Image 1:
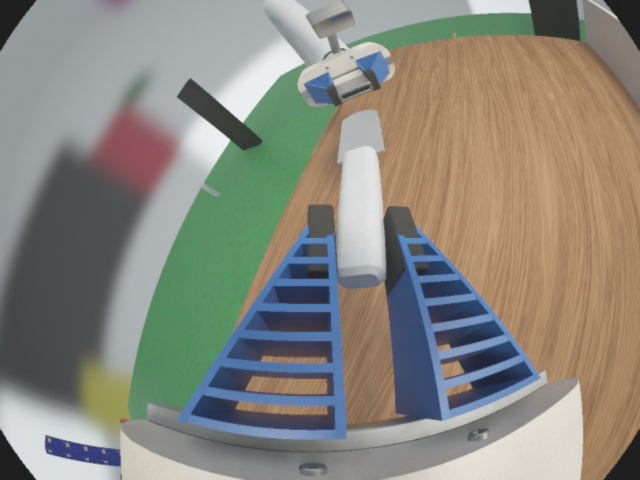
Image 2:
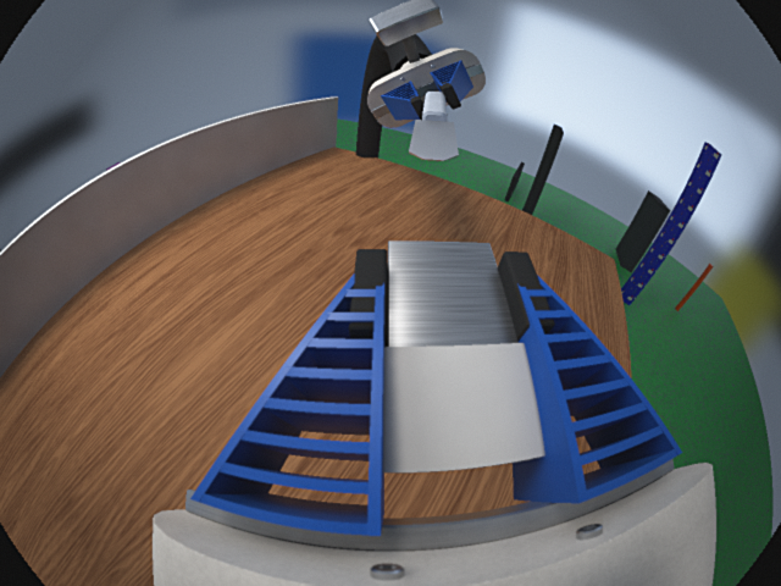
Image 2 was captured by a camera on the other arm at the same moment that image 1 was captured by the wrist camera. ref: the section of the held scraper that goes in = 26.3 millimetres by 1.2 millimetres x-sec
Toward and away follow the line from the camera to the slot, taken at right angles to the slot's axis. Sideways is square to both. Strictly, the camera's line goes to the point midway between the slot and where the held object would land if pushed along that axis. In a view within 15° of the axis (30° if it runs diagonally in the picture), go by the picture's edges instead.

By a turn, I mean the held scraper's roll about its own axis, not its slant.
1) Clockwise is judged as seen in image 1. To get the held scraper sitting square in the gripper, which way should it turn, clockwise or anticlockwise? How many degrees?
27 degrees clockwise
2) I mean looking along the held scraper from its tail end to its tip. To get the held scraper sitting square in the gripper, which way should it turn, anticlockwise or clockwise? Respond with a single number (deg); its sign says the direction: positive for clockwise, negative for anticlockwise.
27
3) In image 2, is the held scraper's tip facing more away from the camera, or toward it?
toward
